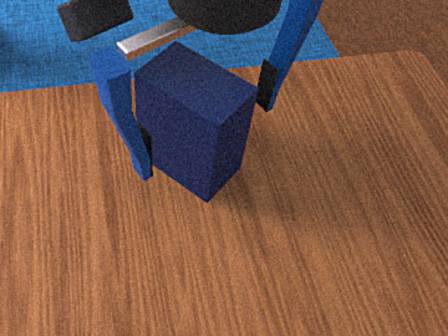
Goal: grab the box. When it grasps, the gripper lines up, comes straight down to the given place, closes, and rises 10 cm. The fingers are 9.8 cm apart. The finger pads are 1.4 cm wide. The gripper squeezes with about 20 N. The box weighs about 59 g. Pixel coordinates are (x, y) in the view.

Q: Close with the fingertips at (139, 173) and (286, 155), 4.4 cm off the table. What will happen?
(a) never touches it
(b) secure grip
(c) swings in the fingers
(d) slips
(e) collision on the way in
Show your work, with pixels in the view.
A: Way in: clear.
The fingers overlap it by 4.1 cm from their tips.
They meet a corner or a slope.
That's too steep for friction to hold.
Answer: d
